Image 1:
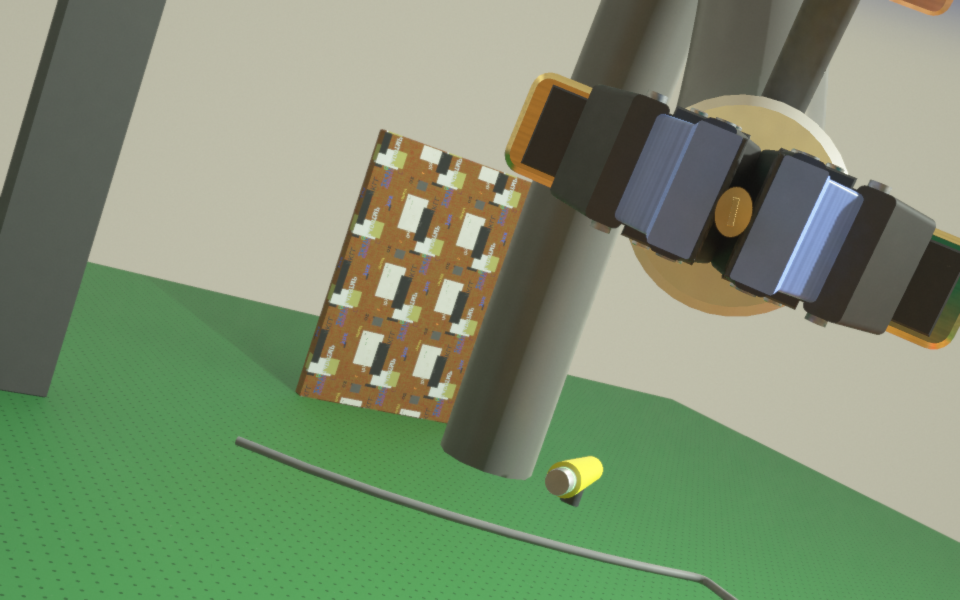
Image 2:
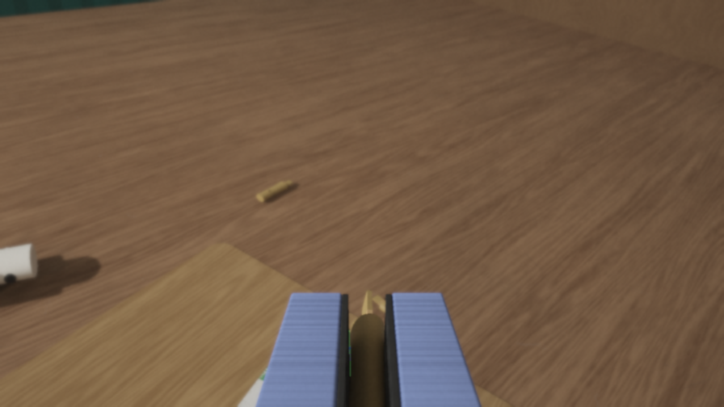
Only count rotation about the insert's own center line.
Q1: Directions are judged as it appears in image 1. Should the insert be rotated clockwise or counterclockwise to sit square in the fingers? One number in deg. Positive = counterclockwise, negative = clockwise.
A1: -11
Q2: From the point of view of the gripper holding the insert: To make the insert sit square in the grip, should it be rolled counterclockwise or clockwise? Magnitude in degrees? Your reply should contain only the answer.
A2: 11° counterclockwise
